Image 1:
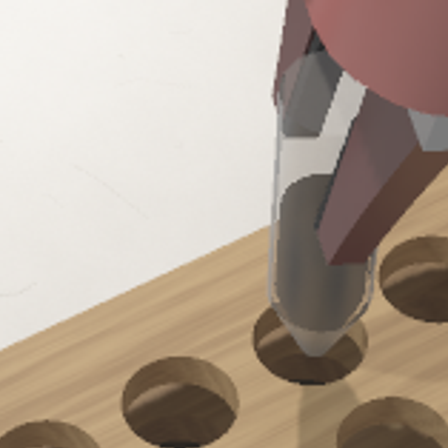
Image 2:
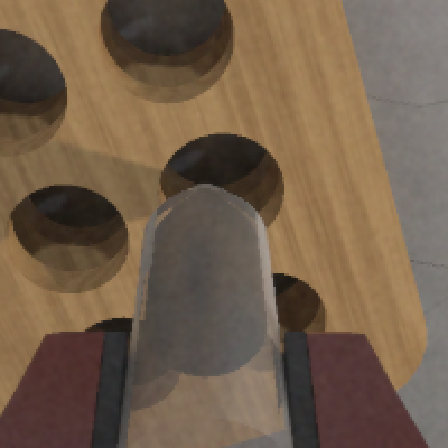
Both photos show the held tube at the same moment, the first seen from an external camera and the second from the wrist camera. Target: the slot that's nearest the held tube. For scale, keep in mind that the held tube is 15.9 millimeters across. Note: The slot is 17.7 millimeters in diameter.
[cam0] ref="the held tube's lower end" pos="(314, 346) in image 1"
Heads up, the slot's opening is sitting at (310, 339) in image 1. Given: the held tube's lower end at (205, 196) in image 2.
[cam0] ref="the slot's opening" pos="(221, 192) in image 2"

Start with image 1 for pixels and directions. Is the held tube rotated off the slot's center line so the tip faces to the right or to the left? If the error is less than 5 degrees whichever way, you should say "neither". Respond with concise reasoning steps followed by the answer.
Tip at (314, 346)
50 mm back along its center line: (332, 133)
If it were straight, that would be at (329, 123)
The difference has a component of 4.4 px to the right
At about 7.13 px/mm, that's 4.4 / 7.13 = 0.6 mm
Its rear end leans asin(0.6 / 50) = 1° that way, so its tip points to the left
=> neither
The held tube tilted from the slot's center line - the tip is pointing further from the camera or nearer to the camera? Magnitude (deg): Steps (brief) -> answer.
Tip at (314, 346)
50 mm back along its center line: (332, 133)
If it were straight, that would be at (329, 123)
The difference has a component of 8.9 px nearer to the camera
At about 5.24 px/mm, that's 8.9 / 5.24 = 1.7 mm
Its rear end leans asin(1.7 / 50) = 2° that way, so its tip points further from the camera
=> 2 degrees further
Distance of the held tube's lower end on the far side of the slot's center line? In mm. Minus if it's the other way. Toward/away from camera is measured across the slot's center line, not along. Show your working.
Image 1: tip at (314, 346), slot at (310, 339)
Image 2: tip at (205, 196), slot at (221, 192)
Let g be the gap along the axis, d the offset away from image 1's camera, and s the offset to the right in image 1
s ≈ 0.8 mm
In image 1 it looks -1.0 mm out along the axis: 0.63 g + 0.78 d = -1.0
In image 2 it looks -2.3 mm across the axis (right is positive): 0.91 d - 0.41 s = -2.3
Solving: g = 1.1 mm, d = -2.2 mm
=> -2.2
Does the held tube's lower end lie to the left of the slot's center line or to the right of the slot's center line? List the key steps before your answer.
Tip at (314, 346), slot at (310, 339)
Gap along the axis ≈ 1.1 mm
Pushed straight in, it lands at (314, 351)
Its miss has a component of 5.1 px to the right
Scale that way ≈ 6.56 px/mm
Offset = 5.1 / 6.56 = 0.8 mm
=> Right
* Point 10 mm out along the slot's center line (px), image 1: (312, 297)
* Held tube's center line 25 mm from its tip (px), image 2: (205, 288)
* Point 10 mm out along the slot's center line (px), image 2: (225, 224)
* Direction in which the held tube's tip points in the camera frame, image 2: [0.00, -0.48, 0.88]
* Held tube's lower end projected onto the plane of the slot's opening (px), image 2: (205, 193)
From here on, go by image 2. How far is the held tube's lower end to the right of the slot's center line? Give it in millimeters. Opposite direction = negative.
-2.3
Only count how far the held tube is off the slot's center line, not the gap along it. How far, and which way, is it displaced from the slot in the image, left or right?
2.3 mm left
